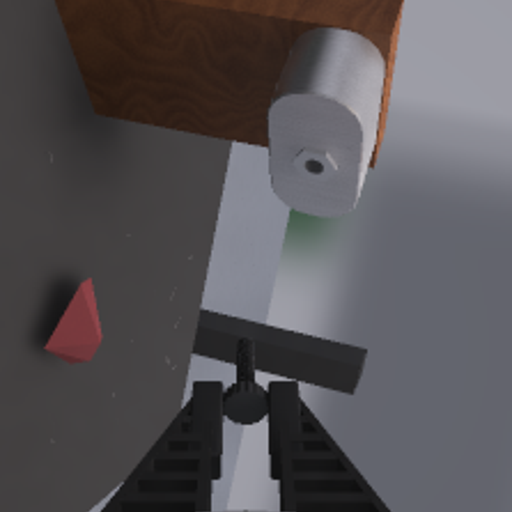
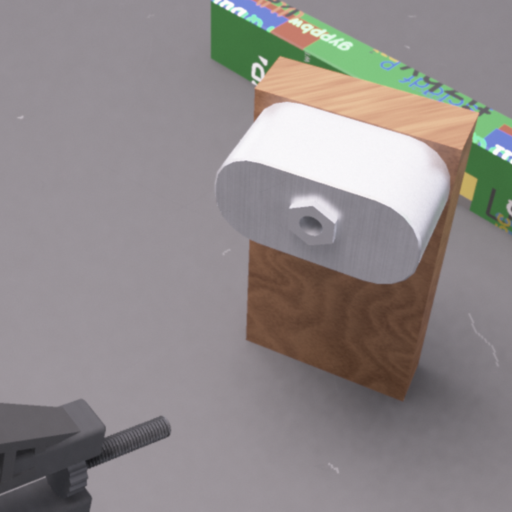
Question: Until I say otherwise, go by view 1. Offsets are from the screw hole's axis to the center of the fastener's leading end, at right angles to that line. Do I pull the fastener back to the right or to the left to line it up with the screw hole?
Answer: right

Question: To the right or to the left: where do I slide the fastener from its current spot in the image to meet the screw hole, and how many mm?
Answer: To the right, 1.8 mm

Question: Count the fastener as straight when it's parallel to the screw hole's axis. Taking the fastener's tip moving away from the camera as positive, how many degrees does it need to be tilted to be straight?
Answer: -31°

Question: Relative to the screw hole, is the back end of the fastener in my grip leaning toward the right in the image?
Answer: Yes

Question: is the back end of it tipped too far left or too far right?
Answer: right

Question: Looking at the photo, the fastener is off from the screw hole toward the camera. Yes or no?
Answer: Yes

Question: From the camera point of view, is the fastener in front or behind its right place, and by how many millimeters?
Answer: In front, 4.2 mm
